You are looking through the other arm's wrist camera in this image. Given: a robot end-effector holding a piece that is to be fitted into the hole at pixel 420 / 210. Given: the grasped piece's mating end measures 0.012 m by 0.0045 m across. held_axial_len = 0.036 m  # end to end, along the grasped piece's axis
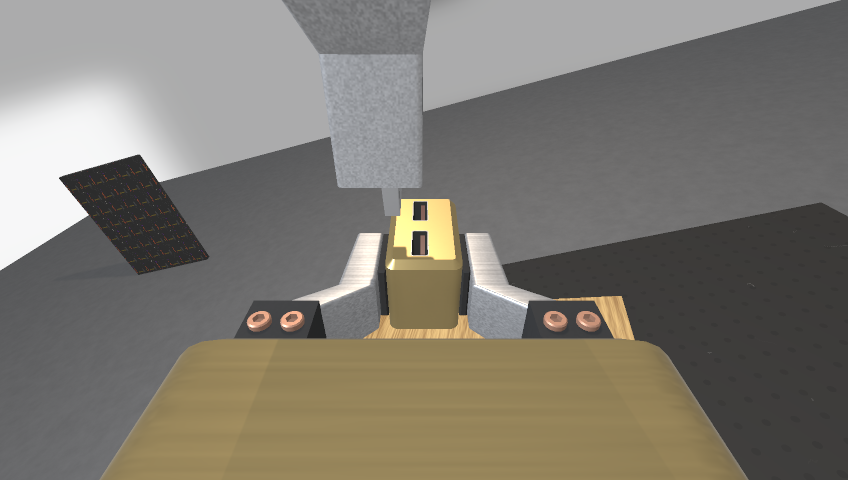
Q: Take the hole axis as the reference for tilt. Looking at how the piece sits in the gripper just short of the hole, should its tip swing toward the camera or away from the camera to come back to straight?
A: Its tip should swing 11° toward the camera.
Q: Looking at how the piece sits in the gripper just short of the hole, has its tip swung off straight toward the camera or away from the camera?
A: Its tip has swung 11° away from the camera.
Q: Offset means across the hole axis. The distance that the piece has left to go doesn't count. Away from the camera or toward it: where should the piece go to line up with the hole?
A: Away from it
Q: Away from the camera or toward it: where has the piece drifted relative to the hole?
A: Toward it
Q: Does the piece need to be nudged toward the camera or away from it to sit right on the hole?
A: Away from it
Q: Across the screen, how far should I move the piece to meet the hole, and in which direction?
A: 8.5 mm to the right
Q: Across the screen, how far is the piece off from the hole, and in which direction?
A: 8.5 mm to the left
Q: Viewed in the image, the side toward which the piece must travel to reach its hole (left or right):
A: Right
